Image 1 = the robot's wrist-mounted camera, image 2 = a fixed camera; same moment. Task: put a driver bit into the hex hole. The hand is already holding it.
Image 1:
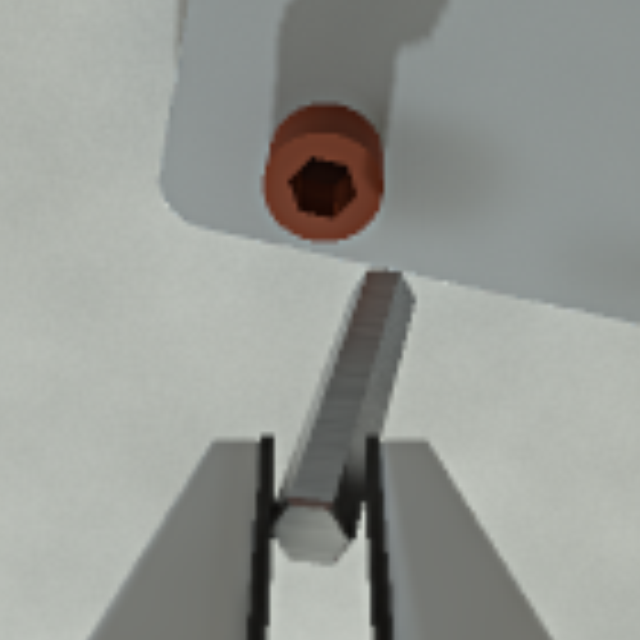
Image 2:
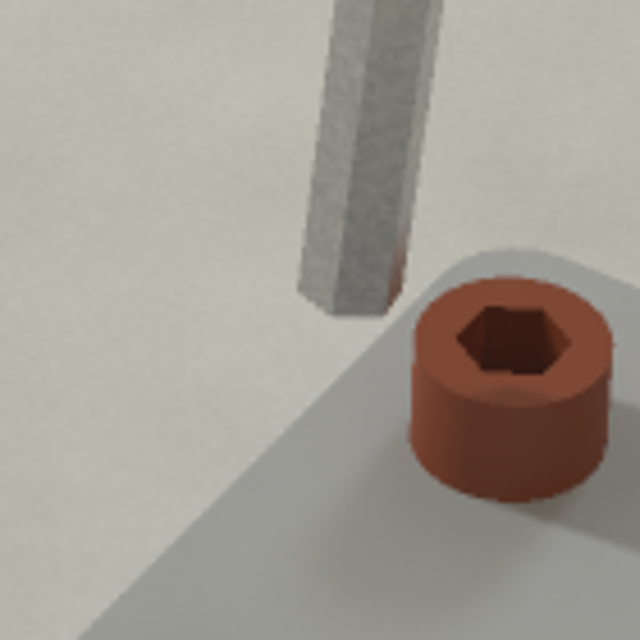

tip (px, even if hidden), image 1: [384, 293]
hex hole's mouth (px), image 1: [323, 188]
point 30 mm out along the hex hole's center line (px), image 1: [309, 327]
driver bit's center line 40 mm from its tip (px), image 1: [314, 518]
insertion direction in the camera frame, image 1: [0.05, -0.40, 0.91]
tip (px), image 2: [349, 296]
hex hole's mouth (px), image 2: [513, 340]
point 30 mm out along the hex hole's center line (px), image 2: [532, 5]
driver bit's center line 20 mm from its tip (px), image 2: [382, 51]
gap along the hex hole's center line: 6.9 mm
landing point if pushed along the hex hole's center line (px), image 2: [346, 370]
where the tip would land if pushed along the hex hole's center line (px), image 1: [384, 264]

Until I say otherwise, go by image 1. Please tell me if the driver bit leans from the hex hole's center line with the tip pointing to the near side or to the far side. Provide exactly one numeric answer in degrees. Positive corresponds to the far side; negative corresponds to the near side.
2

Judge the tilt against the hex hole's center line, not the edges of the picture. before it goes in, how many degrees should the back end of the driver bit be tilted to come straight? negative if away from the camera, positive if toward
-2°

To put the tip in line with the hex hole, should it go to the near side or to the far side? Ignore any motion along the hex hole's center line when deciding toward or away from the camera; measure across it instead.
near side

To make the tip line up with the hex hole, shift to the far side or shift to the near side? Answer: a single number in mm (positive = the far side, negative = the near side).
-10.0

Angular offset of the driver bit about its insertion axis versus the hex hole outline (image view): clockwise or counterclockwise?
counterclockwise

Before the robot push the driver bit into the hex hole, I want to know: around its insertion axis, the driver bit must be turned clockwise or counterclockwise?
Clockwise

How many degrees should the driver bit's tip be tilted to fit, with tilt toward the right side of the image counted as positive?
-9°

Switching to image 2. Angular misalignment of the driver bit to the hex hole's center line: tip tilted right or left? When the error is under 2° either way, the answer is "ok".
left

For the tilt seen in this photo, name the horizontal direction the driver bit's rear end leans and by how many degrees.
Right, 5°
